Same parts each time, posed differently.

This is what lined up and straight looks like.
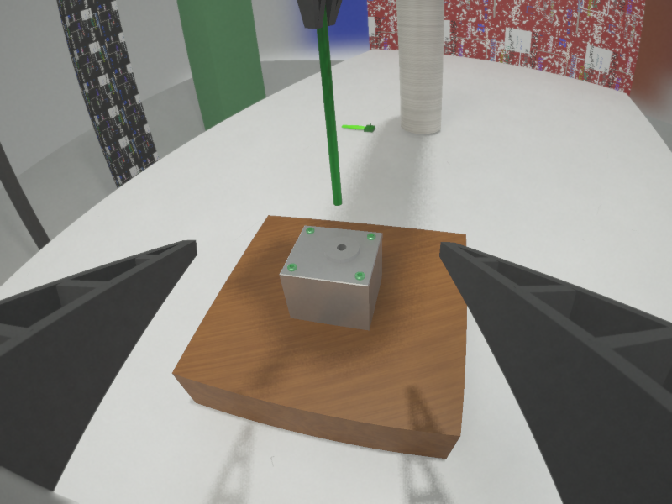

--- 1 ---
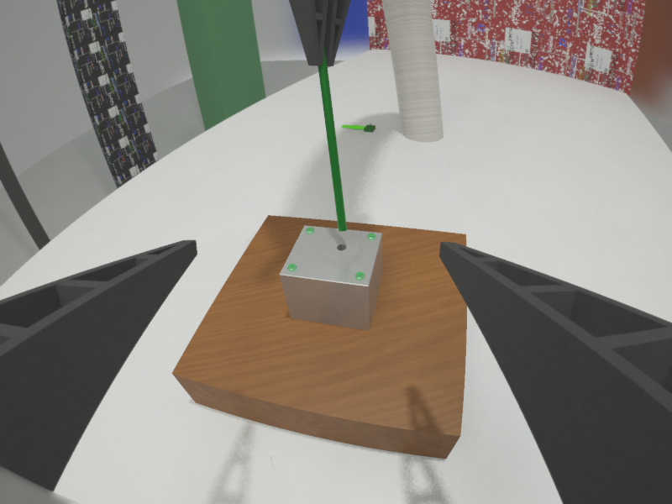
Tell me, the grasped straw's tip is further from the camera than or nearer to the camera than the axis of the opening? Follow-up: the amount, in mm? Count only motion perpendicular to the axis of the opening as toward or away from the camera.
0.9 mm further
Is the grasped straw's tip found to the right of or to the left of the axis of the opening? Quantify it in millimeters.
1.4 mm right
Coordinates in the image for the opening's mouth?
[341, 247]
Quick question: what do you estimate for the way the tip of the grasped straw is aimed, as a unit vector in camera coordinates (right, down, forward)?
[0.12, 0.92, 0.37]
